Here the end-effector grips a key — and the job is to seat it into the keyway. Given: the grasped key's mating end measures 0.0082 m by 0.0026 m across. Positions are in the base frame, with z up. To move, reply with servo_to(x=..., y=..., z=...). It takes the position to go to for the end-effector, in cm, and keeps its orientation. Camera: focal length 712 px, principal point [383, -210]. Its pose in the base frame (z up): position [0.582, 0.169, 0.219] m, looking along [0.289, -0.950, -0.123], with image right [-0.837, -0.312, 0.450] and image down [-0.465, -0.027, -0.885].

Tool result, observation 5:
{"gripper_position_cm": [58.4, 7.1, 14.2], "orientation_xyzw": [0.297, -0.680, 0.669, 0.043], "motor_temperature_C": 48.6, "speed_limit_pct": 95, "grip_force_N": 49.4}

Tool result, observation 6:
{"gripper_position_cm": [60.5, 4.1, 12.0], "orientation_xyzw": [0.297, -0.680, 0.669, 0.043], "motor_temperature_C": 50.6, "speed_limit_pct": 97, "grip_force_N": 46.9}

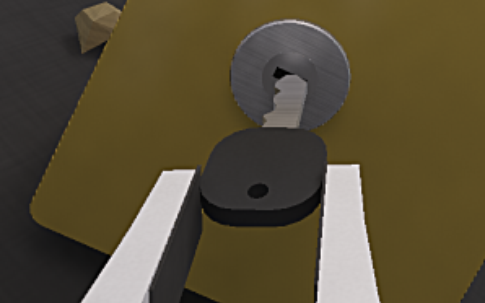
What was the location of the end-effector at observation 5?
[58.4, 7.1, 14.2]

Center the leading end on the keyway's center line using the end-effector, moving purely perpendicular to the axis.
servo_to(x=60.5, y=4.1, z=11.8)

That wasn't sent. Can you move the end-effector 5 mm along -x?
servo_to(x=60.0, y=4.1, z=12.0)
